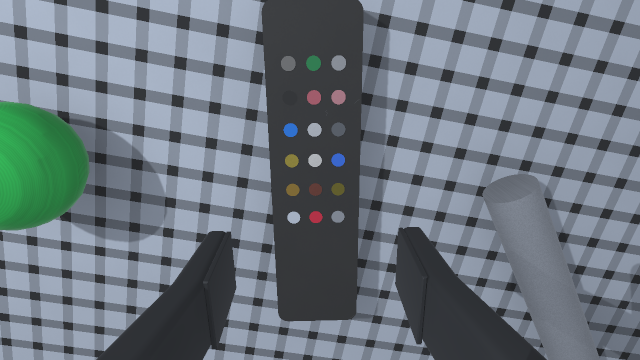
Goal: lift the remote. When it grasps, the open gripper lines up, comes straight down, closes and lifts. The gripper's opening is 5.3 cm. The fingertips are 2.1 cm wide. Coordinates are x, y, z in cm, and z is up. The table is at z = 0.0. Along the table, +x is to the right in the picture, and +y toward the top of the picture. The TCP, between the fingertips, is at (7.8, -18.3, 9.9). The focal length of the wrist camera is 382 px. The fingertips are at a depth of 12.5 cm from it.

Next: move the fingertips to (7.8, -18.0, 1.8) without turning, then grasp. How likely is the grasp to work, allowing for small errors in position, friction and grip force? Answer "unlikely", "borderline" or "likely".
borderline
